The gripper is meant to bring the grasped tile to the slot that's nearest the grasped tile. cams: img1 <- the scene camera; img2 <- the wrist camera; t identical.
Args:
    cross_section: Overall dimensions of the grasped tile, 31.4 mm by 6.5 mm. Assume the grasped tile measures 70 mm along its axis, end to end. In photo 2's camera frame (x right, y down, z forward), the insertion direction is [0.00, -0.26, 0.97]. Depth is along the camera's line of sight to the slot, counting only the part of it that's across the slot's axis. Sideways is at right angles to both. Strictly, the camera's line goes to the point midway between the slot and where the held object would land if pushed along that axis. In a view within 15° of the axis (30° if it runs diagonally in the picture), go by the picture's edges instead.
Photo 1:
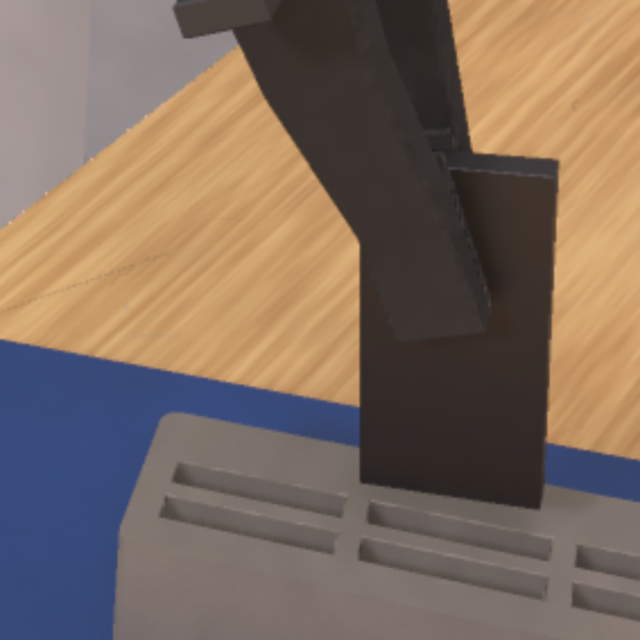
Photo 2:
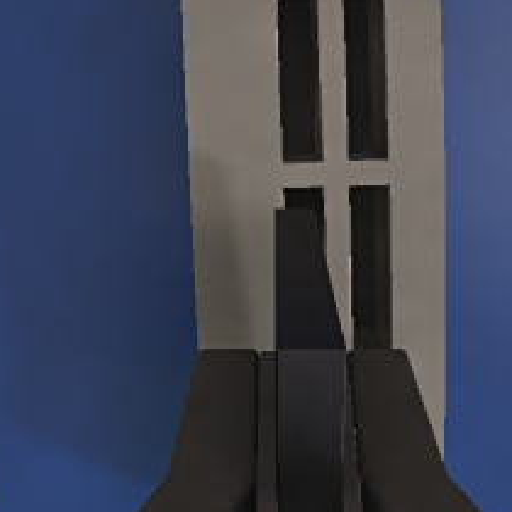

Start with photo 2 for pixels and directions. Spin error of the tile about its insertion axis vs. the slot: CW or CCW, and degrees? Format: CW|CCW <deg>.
CW 2
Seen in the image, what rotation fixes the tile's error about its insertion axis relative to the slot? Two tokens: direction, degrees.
anticlockwise 2
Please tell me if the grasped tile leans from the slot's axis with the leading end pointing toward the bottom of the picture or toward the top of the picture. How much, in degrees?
up, 5°
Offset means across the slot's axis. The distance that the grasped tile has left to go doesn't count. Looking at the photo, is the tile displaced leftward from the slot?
Yes
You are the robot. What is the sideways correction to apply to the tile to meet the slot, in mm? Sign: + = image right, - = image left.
+2.4 mm
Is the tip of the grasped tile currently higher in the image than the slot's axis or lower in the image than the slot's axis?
lower
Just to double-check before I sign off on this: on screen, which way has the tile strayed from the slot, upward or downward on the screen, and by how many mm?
Downward, 2.5 mm
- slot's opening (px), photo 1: (458, 530)
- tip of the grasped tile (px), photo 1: (450, 486)
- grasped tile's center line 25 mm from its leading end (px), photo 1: (453, 375)
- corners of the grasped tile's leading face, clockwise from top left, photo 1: (365, 463), (544, 490), (539, 511), (359, 483)
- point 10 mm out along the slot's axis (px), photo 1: (464, 487)
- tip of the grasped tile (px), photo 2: (293, 300)
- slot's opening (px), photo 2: (306, 277)
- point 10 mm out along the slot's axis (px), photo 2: (308, 287)
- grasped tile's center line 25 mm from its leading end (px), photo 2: (297, 349)
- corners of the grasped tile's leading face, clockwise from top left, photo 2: (274, 208), (314, 208), (311, 386), (273, 386)
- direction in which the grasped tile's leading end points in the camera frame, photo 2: [0.00, -0.35, 0.94]
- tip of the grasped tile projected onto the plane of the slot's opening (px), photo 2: (292, 291)
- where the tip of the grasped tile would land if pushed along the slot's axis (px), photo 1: (445, 519)
